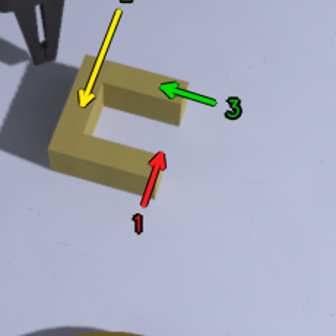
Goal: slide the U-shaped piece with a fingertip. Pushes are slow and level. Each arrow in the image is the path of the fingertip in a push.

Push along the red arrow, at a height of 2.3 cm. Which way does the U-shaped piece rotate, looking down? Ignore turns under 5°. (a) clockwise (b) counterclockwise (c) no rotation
b
